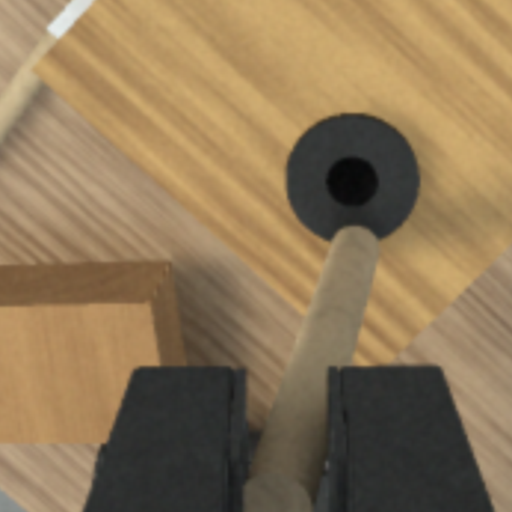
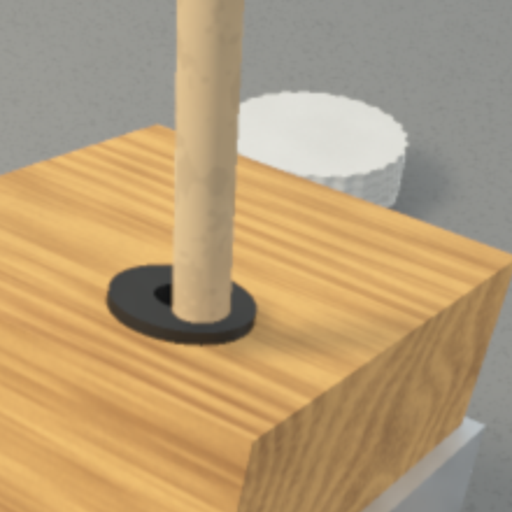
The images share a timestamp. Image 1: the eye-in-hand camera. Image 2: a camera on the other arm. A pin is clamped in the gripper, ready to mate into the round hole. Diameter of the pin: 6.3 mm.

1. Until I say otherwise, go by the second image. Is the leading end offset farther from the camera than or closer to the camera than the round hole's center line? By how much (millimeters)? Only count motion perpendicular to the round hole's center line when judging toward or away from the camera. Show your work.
The second image: leading end at (201, 309), round hole at (182, 296)
The first image: leading end at (355, 249), round hole at (352, 181)
Let g be the gap along the axis, d the offset away from the second image's camera, and s the offset to the right in the second image
s ≈ 2.3 mm
In the second image it looks -1.0 mm out along the axis: 0.91 g + 0.42 d = -1.0
In the first image it looks 8.6 mm out along the axis: 0.32 g - 0.9 d + 0.29 s = 8.6
Solving: g = 2.6 mm, d = -7.9 mm
Answer: 7.9 mm closer
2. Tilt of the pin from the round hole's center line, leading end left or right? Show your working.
Leading end at (201, 309)
30 mm back along its center line: (209, 26)
If it were straight, that would be at (253, 27)
The difference has a component of 43.1 px left
At about 10.46 px/mm, that's 43.1 / 10.46 = 4.1 mm
Its rear end leans asin(4.1 / 30) = 8° that way, so its leading end points right
Answer: right
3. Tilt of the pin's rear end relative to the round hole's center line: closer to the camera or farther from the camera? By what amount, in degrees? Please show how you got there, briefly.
If it were straight, the pin would be seen about 65° from end-on
It's seen about 63° from end-on
Its rear end leans 65 - 63 = 2° closer to the camera, so its leading end points farther from the camera
Answer: 2 degrees closer
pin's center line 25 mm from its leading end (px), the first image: (329, 334)
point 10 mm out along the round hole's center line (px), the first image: (354, 208)
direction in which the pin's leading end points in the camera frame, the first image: [0.18, -0.17, 0.97]
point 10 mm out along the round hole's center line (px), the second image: (197, 215)
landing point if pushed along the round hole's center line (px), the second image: (197, 330)
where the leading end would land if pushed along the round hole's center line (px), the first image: (355, 241)
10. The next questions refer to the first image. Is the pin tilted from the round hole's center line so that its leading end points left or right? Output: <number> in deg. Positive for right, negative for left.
8
